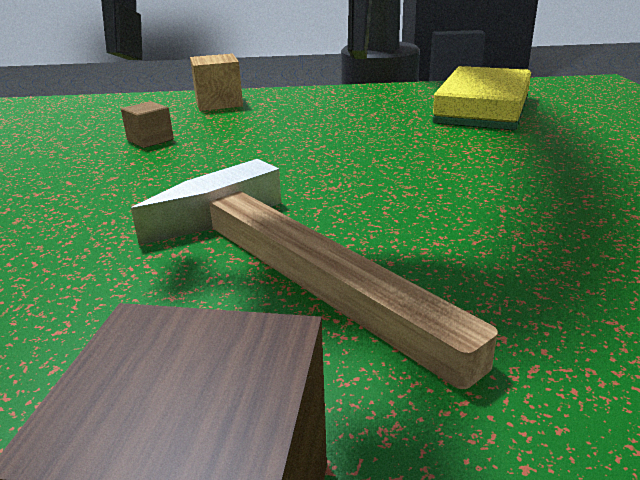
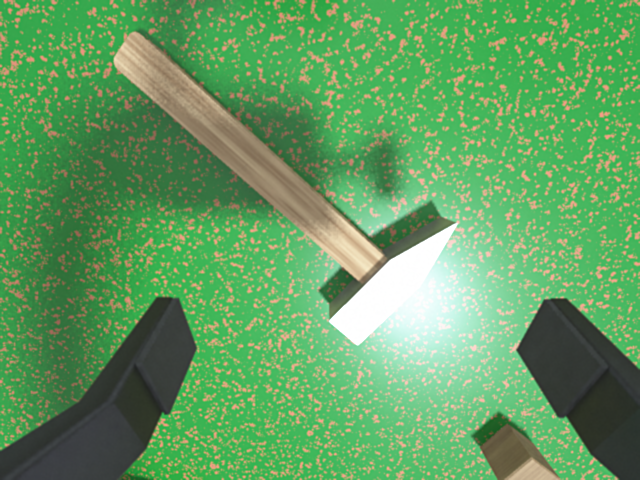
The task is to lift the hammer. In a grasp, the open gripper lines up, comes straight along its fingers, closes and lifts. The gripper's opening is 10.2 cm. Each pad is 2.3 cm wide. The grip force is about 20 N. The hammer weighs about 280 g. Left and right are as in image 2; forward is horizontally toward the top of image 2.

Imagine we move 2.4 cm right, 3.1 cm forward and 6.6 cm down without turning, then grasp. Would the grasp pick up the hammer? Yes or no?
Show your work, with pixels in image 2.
Open fingertips: (290, 199) and (500, 199)
Their height above the table: 2.6 cm
Way in: clear.
Between the pads: nothing. They close 0.2 cm to the side of it.
Answer: No
